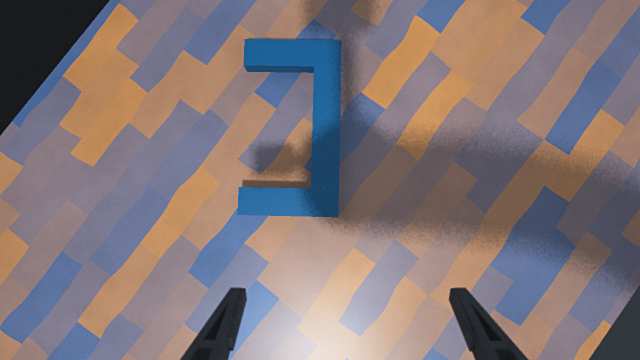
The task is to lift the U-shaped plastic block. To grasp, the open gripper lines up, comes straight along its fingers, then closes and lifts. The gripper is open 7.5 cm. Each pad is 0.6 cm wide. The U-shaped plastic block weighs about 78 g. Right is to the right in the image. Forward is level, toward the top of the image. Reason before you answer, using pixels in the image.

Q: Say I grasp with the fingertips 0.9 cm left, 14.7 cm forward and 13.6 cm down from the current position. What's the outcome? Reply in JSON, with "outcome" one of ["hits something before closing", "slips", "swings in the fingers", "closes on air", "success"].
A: Open fingertips: (276, 55) and (375, 54)
Their height above the table: 4.1 cm
Way in: clear.
Between the pads: nothing. They close 2.8 cm short of it.
Answer: {"outcome": "closes on air"}
